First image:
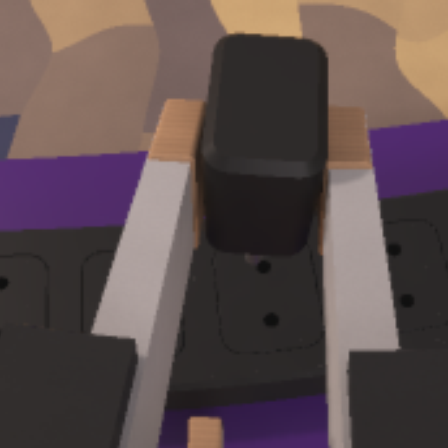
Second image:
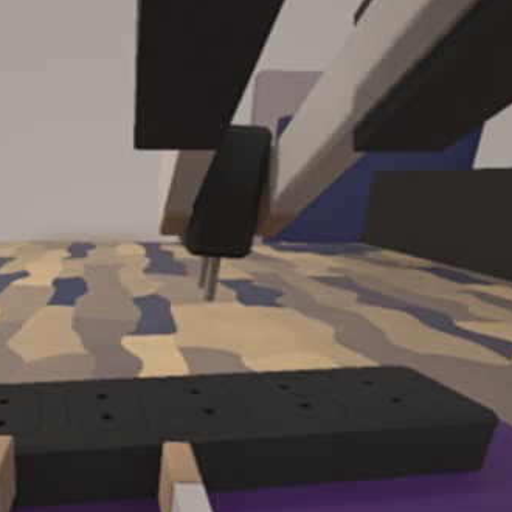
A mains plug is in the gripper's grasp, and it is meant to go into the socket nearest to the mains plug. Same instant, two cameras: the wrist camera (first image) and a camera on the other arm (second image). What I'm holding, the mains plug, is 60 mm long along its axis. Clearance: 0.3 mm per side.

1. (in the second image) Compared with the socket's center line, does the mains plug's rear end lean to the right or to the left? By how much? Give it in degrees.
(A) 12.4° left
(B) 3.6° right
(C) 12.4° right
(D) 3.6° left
B
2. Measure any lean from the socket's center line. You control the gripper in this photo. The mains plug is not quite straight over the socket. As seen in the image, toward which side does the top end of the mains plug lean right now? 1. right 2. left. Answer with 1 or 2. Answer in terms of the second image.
1
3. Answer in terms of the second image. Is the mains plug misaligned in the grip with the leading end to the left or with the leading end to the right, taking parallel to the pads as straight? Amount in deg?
left, 3.1°
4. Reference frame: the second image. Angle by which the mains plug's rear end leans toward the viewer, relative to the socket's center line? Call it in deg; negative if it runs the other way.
2.1
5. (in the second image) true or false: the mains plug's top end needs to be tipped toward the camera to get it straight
false
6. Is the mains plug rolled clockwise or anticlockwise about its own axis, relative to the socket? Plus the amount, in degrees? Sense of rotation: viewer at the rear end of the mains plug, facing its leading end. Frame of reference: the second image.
clockwise, 9.8°
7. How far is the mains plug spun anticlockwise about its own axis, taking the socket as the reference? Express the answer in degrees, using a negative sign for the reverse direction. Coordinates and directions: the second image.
-9.8
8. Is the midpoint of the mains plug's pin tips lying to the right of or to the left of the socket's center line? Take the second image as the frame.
left
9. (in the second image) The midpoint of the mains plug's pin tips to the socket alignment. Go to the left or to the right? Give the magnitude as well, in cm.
right, 0.29 cm
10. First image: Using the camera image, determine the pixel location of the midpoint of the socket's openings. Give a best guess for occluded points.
[267, 293]
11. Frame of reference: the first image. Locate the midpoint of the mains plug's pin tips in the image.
[255, 224]
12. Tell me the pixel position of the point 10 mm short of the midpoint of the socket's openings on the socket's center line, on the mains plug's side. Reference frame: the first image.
[267, 280]
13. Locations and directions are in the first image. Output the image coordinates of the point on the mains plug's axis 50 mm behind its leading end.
[265, 121]
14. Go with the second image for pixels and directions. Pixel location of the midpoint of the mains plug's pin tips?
[204, 293]
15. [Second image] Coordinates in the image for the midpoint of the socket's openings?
[202, 401]
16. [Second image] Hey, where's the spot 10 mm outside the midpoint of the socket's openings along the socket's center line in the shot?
[203, 380]
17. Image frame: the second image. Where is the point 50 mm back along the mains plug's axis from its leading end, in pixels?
[225, 157]
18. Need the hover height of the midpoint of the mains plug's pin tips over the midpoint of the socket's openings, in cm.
4.87 cm
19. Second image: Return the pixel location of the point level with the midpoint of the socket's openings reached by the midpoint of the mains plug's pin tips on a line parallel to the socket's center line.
[195, 401]
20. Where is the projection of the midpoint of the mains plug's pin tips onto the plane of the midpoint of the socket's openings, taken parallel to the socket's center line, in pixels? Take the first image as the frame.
[257, 294]
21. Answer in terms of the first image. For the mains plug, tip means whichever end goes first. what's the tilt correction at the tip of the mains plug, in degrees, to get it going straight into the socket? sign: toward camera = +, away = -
+2.9°
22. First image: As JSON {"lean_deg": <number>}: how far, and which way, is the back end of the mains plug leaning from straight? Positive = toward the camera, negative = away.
{"lean_deg": 2.9}
